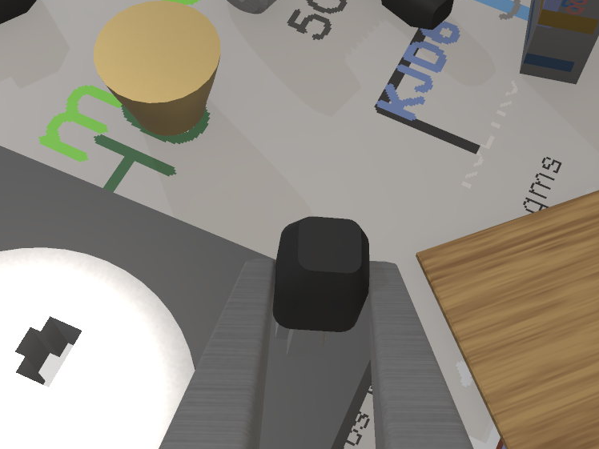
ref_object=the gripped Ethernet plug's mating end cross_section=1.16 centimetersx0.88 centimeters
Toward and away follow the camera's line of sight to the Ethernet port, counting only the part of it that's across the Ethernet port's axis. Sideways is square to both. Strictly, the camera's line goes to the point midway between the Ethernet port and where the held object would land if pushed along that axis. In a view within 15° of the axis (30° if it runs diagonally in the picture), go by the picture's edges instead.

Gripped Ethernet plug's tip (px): (305, 328)
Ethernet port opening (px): (49, 351)
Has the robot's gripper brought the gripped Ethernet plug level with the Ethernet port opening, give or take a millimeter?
Yes
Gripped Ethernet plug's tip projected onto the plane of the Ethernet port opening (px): (305, 329)
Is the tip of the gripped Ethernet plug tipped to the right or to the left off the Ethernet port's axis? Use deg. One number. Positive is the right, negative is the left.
-7
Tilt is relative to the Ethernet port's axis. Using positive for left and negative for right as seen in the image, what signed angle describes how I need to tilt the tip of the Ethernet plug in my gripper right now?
-7°
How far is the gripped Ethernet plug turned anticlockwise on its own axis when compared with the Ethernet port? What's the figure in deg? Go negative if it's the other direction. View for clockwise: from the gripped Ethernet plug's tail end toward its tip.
23
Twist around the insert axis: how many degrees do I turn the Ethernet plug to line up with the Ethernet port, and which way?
23°, clockwise
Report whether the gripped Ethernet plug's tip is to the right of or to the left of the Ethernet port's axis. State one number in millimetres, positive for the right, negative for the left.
45.2
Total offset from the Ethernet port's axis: 47.0 mm
